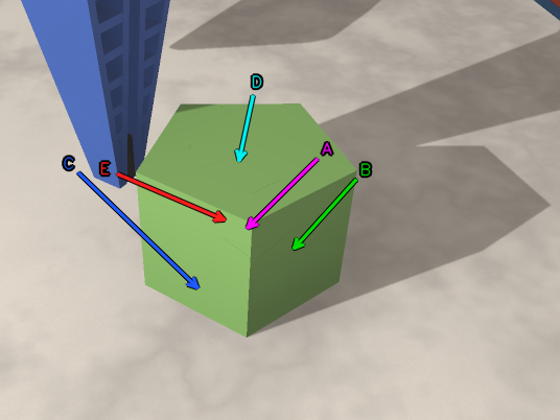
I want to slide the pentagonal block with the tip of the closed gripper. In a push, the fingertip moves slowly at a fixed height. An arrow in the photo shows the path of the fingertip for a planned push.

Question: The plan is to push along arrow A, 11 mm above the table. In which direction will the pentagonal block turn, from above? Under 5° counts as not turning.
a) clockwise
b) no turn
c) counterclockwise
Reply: b
